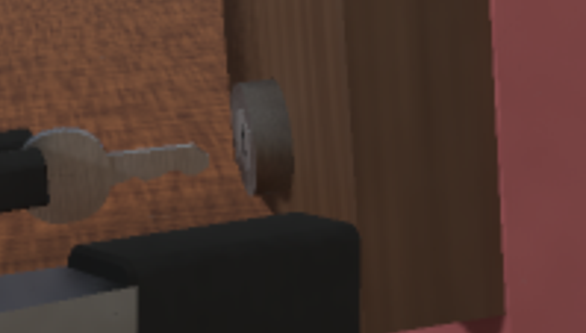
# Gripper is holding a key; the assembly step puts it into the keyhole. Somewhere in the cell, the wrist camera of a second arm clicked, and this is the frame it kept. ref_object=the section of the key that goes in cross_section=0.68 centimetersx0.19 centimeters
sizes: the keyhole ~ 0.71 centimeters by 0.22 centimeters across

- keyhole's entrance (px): (243, 139)
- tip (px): (208, 159)
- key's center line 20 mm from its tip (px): (110, 170)
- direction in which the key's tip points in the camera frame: [0.99, -0.09, 0.13]
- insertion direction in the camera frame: [0.97, -0.11, 0.20]
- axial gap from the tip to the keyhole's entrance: 7.9 mm
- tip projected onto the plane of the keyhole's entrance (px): (246, 154)
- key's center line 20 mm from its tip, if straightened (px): (110, 173)
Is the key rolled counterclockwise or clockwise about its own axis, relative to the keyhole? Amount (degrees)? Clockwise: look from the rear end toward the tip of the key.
Hard to tell from this view: somewhere between 29 deg clockwise and 12 deg counterclockwise. I'd look again from closer, or from another side.
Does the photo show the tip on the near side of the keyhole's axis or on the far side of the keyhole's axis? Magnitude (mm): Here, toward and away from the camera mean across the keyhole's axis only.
Can't tell exactly from this view: probably between 13.0 mm to the near side and 1.0 mm to the far side. I'd look again from closer, or from another side.
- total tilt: 4 deg
